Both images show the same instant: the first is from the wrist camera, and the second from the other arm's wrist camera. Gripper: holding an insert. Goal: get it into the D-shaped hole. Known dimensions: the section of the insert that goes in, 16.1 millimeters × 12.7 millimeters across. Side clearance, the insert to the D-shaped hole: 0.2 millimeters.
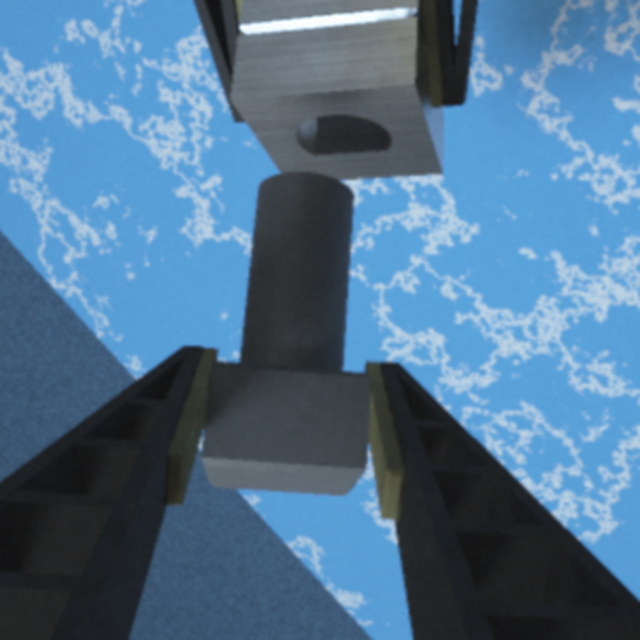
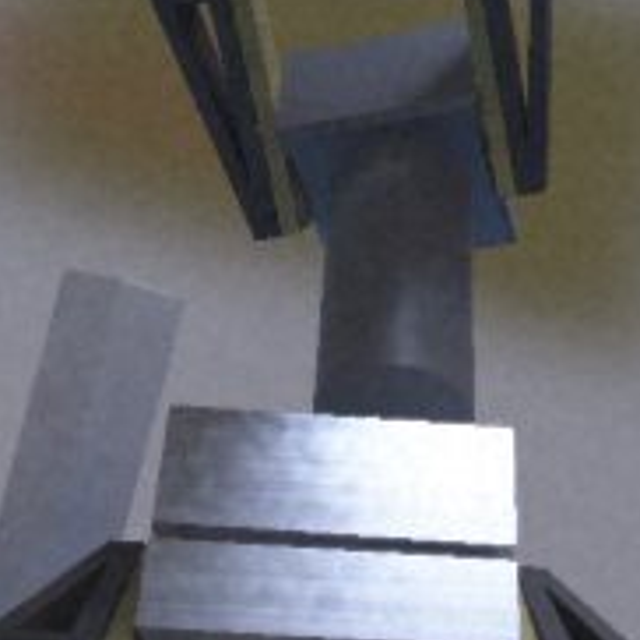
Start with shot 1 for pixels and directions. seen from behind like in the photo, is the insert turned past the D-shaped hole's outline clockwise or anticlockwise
clockwise
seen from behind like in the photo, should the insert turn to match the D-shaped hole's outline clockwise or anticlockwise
anticlockwise
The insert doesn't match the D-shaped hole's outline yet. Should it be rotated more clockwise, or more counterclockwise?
It should be rotated more counterclockwise.
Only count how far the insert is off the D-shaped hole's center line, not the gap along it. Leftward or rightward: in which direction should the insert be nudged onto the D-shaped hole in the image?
Rightward
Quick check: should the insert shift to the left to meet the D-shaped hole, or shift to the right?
It should shift to the right.
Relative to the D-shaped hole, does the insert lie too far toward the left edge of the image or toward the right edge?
It lies too far toward the left edge.
